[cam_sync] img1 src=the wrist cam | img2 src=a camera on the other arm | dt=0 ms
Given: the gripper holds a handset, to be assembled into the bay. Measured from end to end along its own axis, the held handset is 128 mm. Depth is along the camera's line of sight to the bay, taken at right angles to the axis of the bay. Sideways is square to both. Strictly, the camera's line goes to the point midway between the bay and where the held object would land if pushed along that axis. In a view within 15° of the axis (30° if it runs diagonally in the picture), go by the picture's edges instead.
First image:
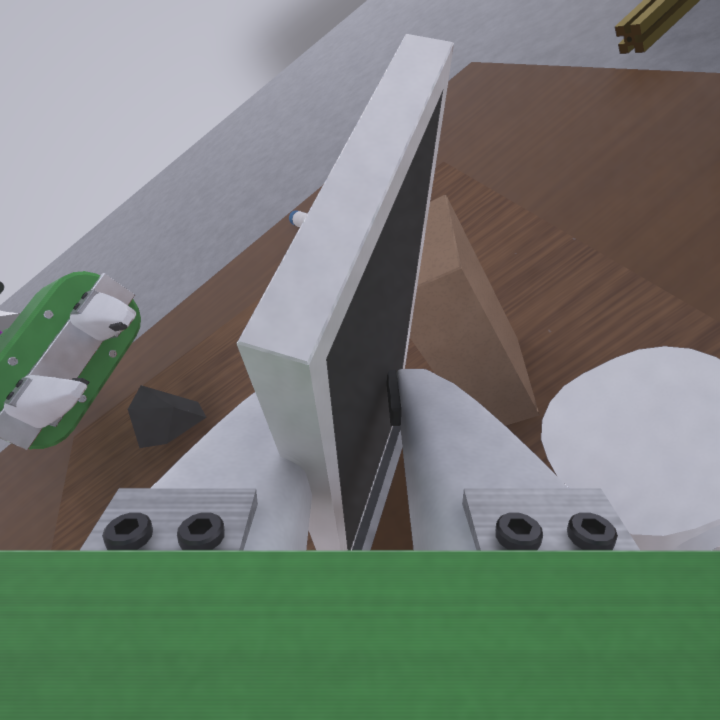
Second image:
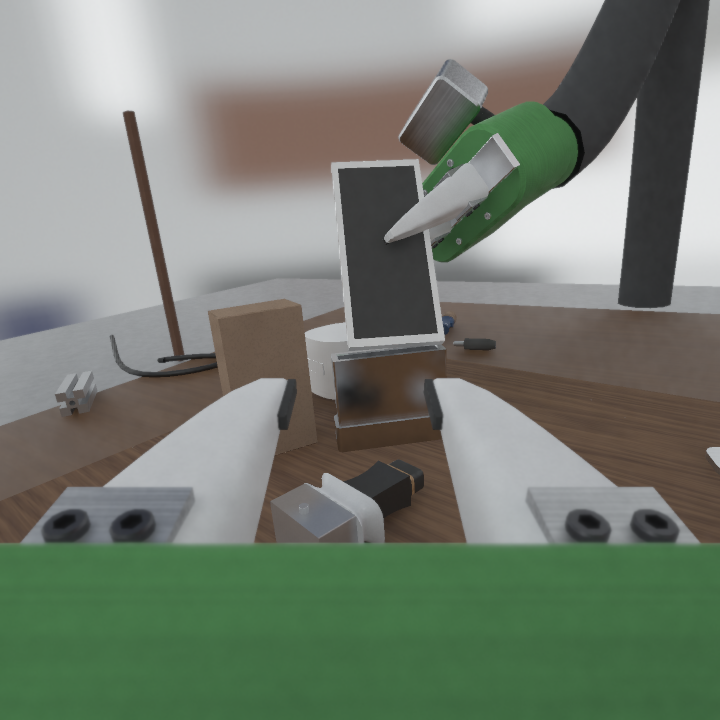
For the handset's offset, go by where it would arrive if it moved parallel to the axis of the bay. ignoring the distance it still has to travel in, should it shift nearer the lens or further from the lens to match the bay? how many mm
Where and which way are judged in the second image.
nearer the lens, 0.7 mm
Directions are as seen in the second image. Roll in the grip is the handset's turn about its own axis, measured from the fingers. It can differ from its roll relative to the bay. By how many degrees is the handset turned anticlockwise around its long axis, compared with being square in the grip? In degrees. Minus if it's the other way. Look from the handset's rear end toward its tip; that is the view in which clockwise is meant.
-19
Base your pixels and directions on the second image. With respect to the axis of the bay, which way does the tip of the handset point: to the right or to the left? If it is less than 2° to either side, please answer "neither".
right
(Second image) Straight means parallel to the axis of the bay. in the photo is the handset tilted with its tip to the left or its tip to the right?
right
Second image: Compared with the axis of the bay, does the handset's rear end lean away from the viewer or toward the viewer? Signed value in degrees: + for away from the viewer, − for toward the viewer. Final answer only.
33
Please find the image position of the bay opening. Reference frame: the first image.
(373, 470)
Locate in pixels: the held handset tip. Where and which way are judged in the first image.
(363, 481)
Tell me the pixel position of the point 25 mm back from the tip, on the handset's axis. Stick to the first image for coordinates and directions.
(363, 455)
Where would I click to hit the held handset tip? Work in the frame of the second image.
(396, 346)
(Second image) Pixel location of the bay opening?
(387, 351)
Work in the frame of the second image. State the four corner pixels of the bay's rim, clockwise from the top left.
(337, 354), (434, 344), (438, 348), (338, 359)
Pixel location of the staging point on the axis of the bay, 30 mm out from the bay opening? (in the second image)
(384, 302)
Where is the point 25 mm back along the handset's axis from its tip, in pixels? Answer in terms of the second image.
(391, 307)
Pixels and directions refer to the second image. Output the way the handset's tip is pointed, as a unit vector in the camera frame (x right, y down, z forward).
[0.10, 0.97, -0.24]
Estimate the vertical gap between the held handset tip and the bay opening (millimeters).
2.9 mm
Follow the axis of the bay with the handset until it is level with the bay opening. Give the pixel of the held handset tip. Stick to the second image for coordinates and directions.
(396, 350)
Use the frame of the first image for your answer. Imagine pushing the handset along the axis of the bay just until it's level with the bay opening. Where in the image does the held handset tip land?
(367, 484)
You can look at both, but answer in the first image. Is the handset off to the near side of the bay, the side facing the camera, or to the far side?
near
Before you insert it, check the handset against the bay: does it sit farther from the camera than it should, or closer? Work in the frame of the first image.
Closer
